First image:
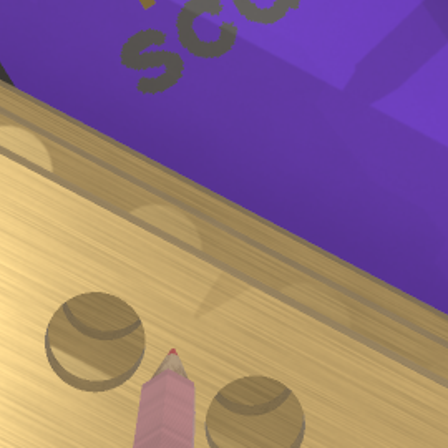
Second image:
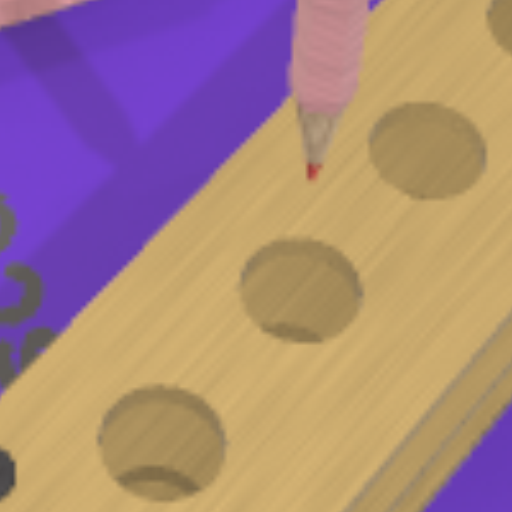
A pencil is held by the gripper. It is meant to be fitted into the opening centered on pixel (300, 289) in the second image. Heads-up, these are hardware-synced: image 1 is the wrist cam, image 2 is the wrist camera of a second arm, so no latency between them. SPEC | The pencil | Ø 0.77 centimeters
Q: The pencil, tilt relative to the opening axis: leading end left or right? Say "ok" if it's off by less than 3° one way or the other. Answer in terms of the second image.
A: ok

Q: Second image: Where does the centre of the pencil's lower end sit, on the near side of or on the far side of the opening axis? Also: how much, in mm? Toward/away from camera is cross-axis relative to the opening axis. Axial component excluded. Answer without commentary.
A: Far side, 11 mm

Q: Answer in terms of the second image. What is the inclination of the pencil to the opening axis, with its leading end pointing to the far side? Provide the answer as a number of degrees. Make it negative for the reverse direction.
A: 0

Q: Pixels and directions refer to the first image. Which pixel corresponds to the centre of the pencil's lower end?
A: (173, 351)

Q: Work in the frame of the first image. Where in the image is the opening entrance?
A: (95, 342)

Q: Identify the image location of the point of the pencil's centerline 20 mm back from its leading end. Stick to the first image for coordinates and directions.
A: (168, 403)

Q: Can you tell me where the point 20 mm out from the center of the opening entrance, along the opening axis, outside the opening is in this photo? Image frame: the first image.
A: (82, 397)

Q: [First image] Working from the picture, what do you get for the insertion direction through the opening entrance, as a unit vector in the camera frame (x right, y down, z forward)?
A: [-0.02, -0.01, 1.00]

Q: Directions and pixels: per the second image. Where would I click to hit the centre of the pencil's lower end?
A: (311, 178)

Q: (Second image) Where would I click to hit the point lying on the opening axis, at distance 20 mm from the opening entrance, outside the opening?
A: (318, 198)

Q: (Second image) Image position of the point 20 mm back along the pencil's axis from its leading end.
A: (323, 80)

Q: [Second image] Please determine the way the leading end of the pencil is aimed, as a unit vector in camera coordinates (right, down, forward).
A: [0.03, 0.60, 0.80]

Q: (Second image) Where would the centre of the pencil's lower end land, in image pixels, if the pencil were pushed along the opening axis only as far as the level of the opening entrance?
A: (306, 208)

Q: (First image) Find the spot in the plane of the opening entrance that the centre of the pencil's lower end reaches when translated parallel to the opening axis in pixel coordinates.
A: (174, 334)

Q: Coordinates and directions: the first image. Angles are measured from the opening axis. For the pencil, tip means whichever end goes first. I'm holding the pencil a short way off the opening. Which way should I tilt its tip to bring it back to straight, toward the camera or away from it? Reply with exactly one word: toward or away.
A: toward

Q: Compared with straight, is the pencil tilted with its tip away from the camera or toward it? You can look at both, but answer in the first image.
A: It's tilted with its tip away from the camera.

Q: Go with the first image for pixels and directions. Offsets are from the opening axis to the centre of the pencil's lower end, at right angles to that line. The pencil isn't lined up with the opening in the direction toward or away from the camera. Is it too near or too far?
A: Too near
